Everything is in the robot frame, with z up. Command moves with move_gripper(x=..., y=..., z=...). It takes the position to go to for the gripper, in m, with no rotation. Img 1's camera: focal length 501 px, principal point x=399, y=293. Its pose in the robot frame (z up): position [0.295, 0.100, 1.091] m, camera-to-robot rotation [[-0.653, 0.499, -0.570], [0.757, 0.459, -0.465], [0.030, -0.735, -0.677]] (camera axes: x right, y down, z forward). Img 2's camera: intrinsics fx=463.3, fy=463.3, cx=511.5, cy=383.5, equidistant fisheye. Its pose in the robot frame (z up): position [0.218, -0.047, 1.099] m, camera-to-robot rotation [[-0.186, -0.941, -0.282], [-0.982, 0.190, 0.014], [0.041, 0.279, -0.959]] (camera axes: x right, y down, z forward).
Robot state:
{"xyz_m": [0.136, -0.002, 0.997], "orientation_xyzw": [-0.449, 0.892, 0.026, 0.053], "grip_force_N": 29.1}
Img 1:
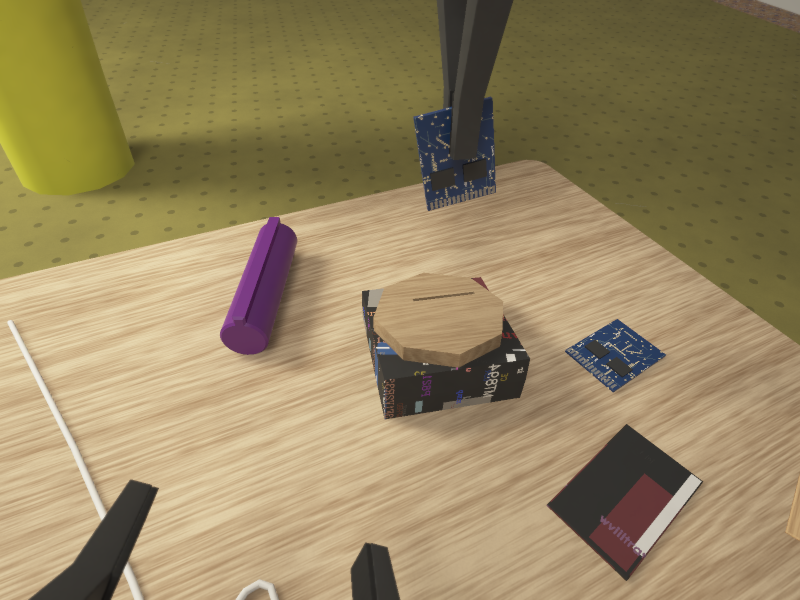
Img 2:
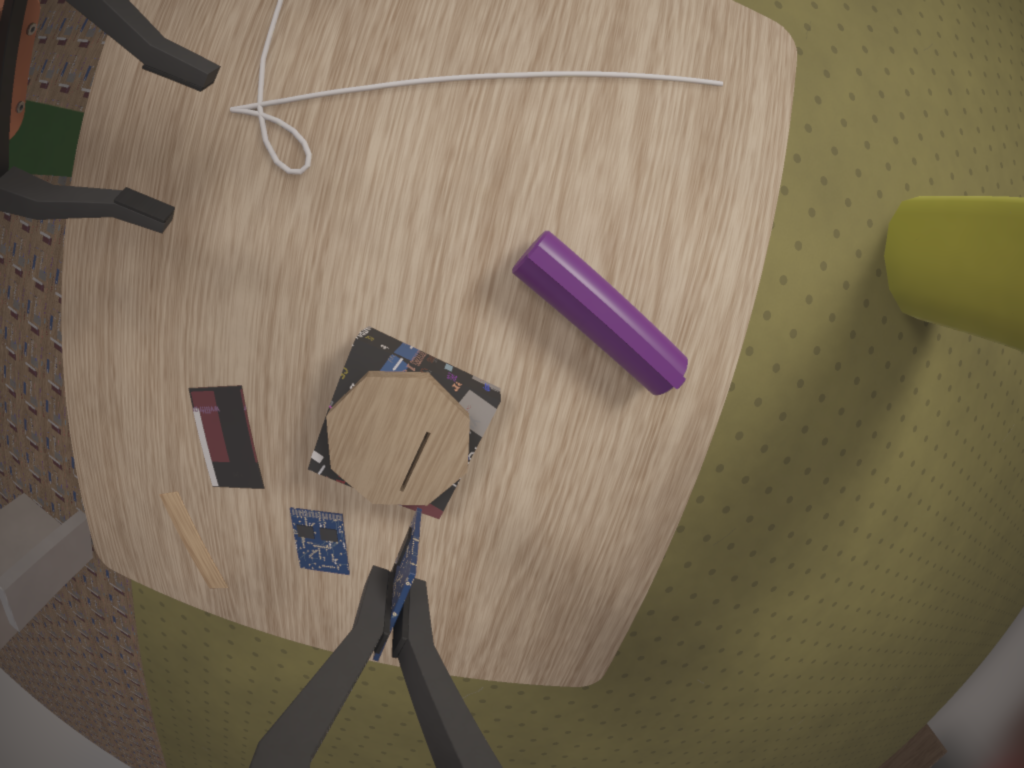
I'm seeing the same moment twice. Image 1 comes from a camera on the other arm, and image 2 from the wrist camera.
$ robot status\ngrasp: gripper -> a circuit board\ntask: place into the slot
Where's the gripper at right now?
[0.136, -0.002, 0.997]
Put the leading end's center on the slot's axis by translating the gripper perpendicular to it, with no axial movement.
move_gripper(x=0.140, y=-0.005, z=0.997)
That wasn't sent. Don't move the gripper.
move_gripper(x=0.136, y=-0.002, z=0.997)
